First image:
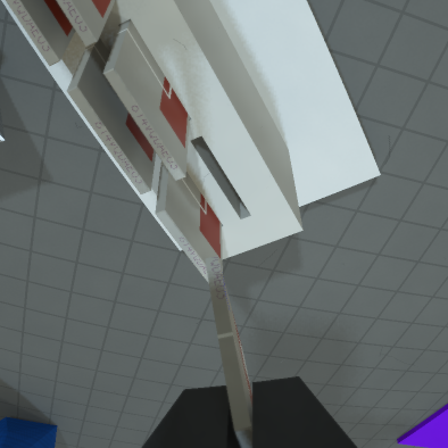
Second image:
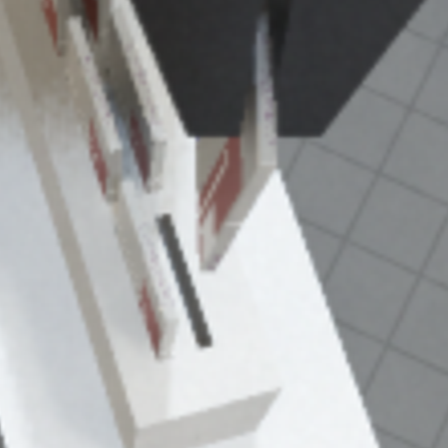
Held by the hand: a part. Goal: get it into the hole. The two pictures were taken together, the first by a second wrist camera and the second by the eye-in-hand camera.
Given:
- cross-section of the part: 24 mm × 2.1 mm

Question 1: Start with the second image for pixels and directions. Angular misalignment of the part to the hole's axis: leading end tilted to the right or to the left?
Left
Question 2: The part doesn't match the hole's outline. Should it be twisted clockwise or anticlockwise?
anticlockwise
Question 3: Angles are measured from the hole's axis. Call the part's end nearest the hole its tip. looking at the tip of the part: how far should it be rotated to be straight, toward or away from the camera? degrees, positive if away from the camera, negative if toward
+4°
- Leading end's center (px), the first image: (224, 305)
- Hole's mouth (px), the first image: (222, 180)
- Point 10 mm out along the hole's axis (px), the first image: (222, 210)
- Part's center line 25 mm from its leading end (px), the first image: (248, 428)
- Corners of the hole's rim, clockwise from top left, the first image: (190, 140), (201, 135), (251, 215), (240, 219)
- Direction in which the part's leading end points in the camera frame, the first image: [-0.16, -0.49, 0.86]
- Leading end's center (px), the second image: (203, 193)
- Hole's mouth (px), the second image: (183, 280)
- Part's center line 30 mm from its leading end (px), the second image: (259, 79)
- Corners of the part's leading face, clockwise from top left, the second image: (193, 116), (208, 117), (213, 273), (198, 272)
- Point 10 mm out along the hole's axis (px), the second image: (188, 259)
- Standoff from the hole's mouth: 3.52 cm
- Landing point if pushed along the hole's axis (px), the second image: (183, 280)
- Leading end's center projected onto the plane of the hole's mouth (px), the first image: (221, 179)
